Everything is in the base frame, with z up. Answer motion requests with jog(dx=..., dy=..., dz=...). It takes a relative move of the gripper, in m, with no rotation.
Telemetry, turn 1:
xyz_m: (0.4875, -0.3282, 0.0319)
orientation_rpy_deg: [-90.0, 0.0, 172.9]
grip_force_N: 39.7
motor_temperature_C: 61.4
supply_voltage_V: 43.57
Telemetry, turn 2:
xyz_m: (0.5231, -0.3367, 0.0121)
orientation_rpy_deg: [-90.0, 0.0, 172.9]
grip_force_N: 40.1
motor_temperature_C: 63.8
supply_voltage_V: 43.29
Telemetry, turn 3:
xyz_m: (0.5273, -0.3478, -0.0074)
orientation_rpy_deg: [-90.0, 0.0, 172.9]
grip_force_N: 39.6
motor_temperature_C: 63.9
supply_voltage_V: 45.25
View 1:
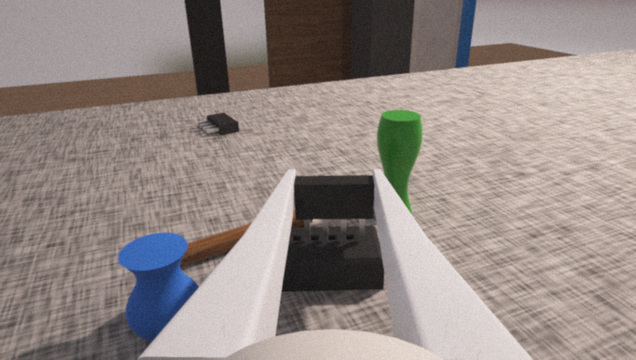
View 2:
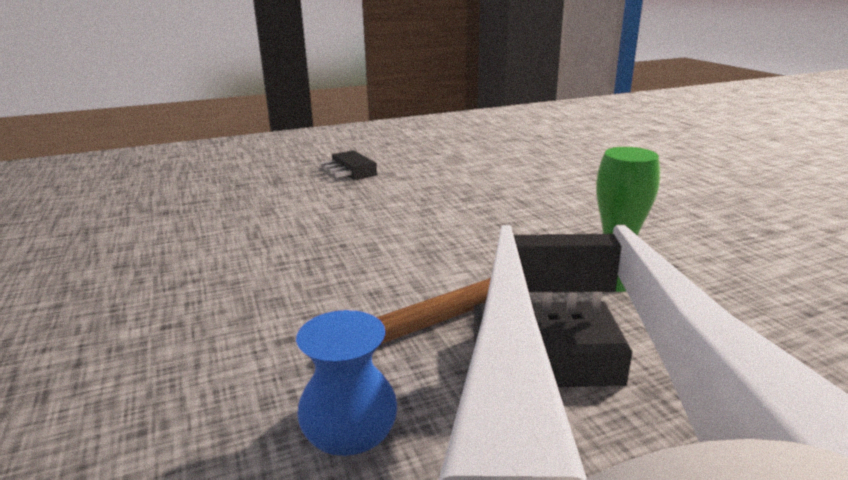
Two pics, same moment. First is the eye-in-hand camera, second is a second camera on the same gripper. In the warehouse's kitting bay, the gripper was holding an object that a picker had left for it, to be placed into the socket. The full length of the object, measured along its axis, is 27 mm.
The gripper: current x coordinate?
0.5273 m
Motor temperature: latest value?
63.9 C
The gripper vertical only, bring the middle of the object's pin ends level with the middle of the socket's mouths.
jog(dx=0.0000, dy=0.0000, dz=-0.0030)
